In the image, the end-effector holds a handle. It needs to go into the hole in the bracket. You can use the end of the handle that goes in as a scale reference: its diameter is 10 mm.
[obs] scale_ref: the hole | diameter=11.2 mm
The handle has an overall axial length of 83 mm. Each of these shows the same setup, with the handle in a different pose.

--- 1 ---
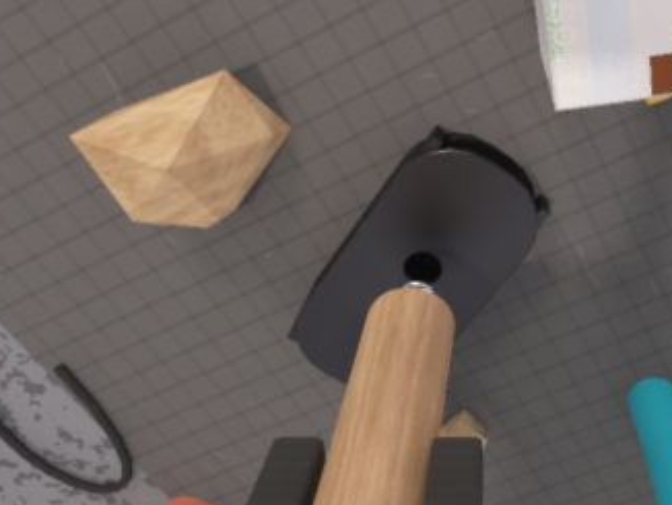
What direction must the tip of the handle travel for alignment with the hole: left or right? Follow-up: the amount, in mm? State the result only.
0 mm
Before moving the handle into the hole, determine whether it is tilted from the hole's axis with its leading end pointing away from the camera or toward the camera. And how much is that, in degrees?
0 degrees
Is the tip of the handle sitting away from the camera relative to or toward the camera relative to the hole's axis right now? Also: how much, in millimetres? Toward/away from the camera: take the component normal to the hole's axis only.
0 mm
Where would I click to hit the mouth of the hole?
[422, 268]
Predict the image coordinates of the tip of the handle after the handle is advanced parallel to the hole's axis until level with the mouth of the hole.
[422, 269]

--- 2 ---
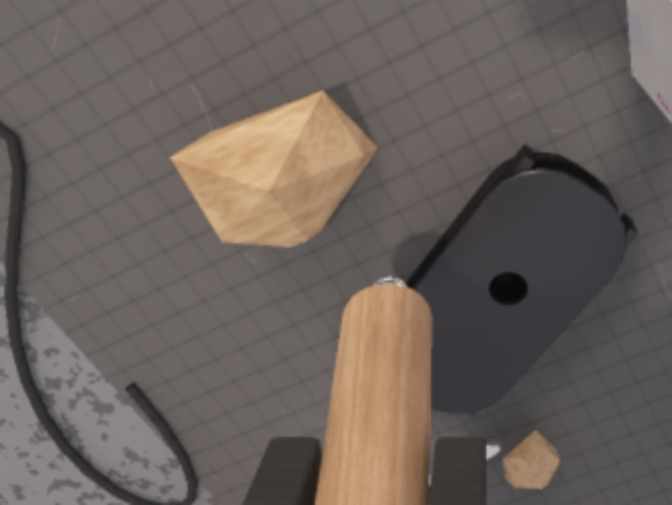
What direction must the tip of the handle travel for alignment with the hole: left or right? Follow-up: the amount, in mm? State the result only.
Right, 32 mm
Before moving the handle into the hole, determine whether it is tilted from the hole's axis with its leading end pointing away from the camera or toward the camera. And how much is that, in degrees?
Toward, 2 degrees
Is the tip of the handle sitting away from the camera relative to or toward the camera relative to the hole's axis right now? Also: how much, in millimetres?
Toward, 2 mm
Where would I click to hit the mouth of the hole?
[508, 288]
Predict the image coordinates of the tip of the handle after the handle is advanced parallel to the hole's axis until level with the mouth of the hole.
[396, 270]

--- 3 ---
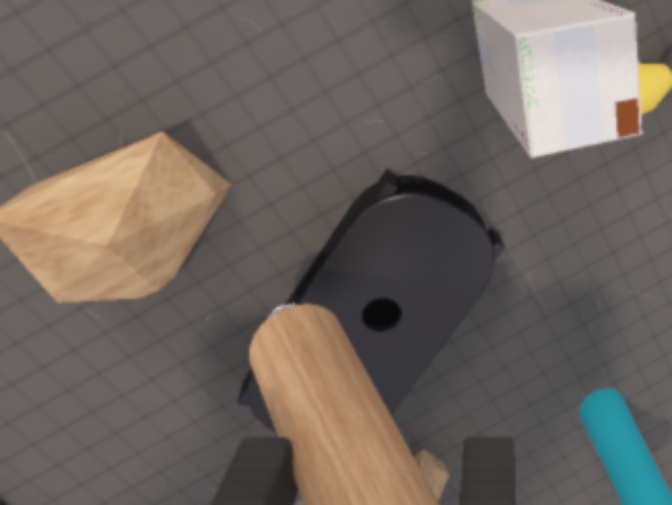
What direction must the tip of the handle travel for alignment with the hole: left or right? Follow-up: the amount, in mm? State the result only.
Right, 25 mm
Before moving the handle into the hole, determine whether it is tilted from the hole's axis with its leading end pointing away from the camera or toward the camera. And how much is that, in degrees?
Away, 4 degrees
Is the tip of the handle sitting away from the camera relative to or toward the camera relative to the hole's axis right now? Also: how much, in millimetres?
Toward, 5 mm
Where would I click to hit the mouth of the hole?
[381, 314]
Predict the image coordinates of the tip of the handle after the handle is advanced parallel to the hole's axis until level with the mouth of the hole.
[289, 298]

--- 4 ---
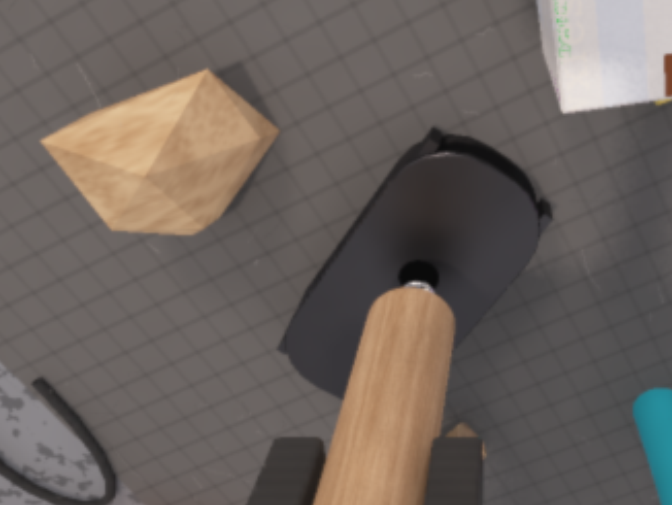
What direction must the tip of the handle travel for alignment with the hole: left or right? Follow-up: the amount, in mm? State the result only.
Left, 1 mm
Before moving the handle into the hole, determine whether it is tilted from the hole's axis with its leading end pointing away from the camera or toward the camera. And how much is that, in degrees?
0 degrees
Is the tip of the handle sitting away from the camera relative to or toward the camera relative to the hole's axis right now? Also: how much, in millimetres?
Away, 3 mm
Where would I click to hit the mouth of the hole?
[418, 277]
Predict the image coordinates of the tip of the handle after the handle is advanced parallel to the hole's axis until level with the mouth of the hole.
[419, 286]

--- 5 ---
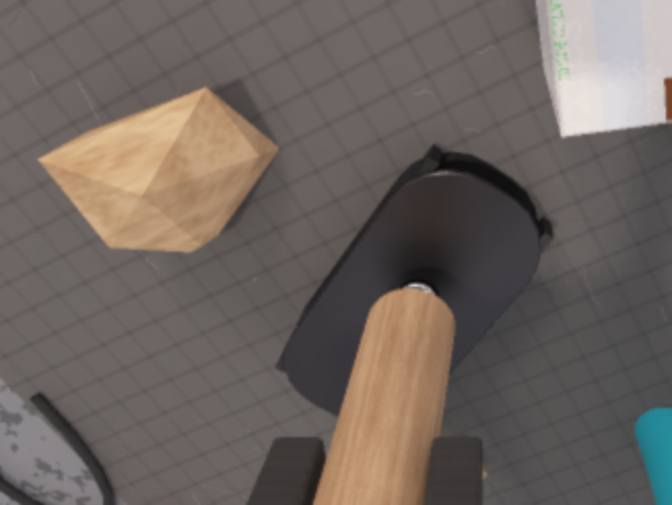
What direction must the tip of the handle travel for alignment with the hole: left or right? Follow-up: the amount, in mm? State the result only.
0 mm
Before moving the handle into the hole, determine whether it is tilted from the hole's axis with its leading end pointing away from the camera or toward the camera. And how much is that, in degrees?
0 degrees
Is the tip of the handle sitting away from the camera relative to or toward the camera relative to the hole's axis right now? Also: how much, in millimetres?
Toward, 1 mm
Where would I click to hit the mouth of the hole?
[418, 296]
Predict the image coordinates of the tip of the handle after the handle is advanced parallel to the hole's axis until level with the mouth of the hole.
[418, 294]

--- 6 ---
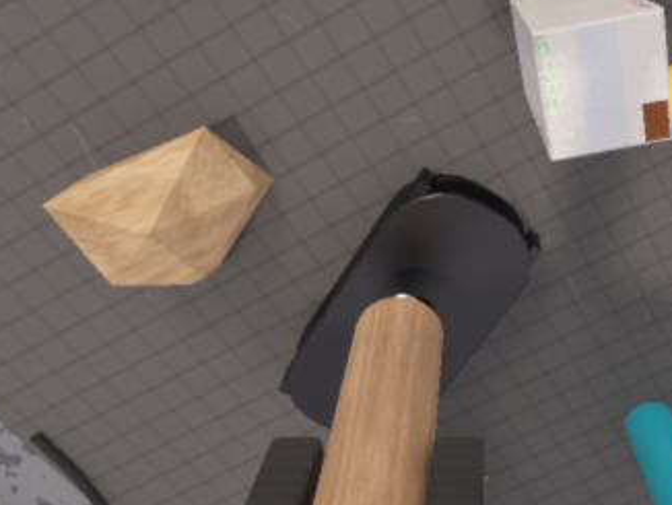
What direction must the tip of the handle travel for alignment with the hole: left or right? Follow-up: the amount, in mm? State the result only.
Right, 4 mm
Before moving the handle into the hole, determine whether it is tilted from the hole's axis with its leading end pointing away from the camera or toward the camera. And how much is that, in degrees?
Away, 3 degrees
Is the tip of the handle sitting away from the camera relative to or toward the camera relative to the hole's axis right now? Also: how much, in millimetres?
Toward, 6 mm
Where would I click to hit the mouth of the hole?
[415, 313]
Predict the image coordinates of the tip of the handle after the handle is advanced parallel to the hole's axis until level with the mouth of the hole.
[405, 295]

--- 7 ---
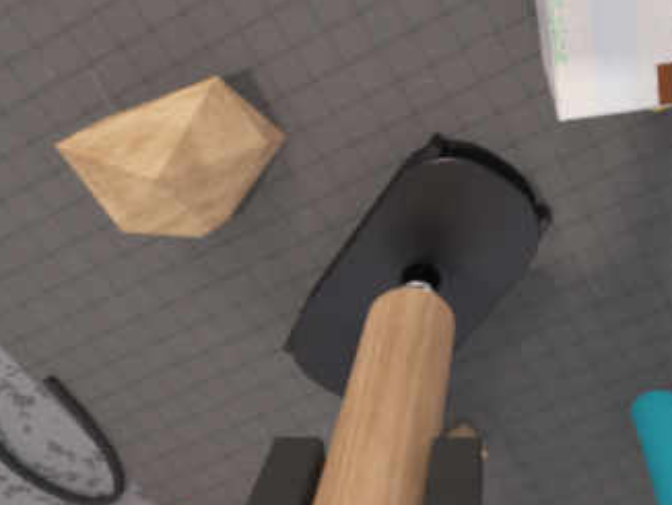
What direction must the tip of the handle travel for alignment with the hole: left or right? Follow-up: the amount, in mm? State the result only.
0 mm
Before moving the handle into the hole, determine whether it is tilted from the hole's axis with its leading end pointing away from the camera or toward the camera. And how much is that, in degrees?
0 degrees
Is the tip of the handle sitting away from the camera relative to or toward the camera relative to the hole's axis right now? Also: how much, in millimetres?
0 mm
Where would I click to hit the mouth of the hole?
[421, 280]
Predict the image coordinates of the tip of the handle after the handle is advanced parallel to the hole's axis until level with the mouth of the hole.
[421, 280]

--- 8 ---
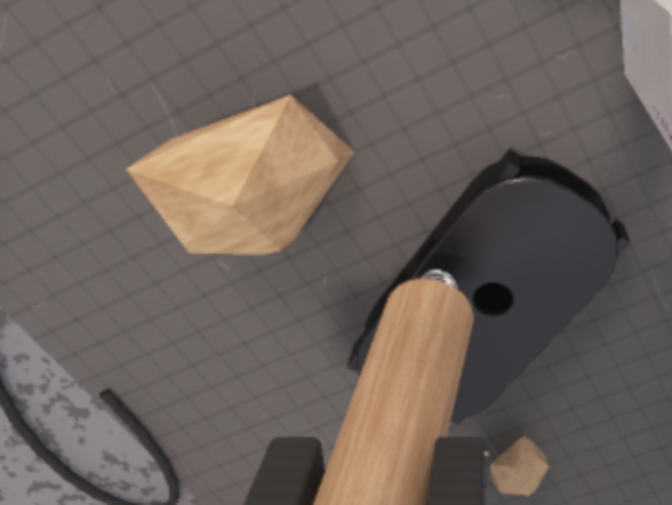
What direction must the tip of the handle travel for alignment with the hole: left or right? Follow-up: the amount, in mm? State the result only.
Right, 15 mm
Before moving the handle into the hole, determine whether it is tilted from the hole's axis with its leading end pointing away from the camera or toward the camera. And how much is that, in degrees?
Toward, 2 degrees
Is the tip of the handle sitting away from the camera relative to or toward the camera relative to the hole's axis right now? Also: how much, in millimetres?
Toward, 5 mm
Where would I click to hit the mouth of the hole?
[493, 299]
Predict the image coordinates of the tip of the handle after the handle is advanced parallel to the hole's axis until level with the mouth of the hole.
[439, 280]
